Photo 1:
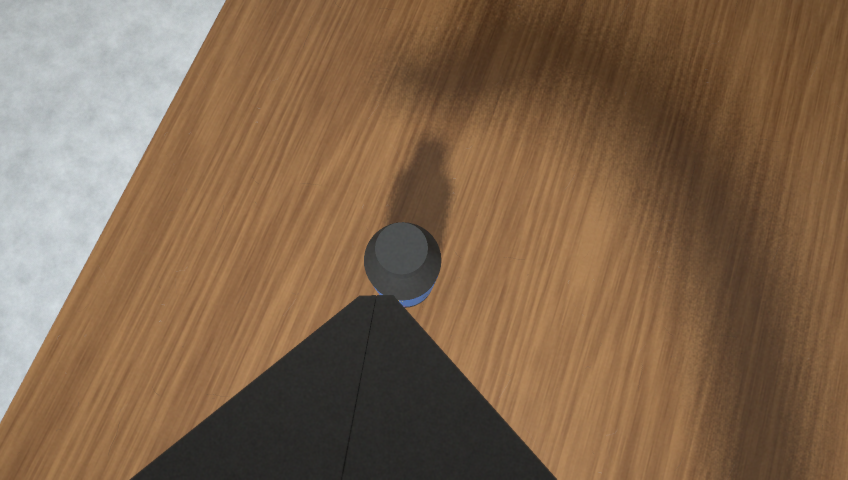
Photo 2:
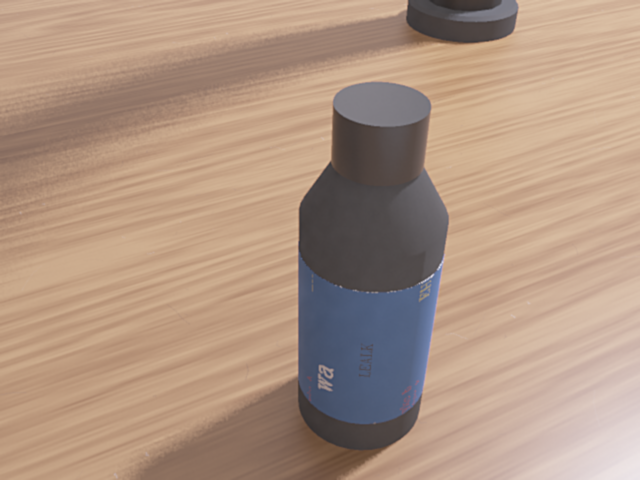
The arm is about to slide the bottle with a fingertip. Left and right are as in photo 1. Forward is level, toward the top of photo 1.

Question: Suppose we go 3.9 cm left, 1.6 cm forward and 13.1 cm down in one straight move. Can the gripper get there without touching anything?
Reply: Yes.
